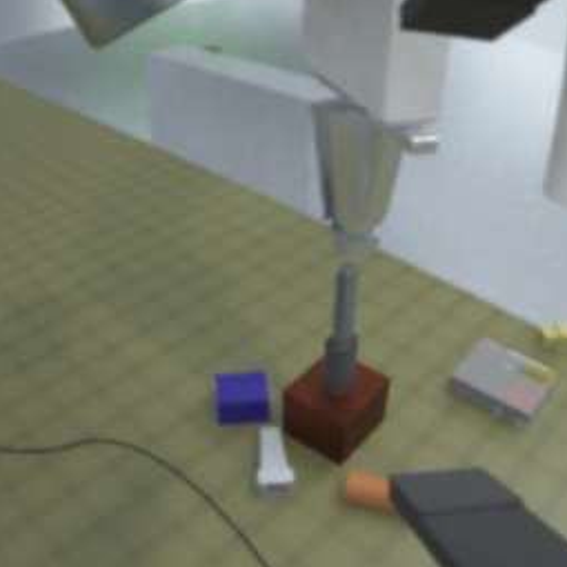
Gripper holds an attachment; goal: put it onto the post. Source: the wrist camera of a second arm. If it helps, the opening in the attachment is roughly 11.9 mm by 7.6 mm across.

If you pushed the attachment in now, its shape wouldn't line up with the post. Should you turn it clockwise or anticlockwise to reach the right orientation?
Turn it anticlockwise.
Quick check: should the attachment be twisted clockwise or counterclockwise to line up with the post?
counterclockwise
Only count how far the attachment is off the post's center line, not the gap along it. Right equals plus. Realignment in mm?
-2.2 mm
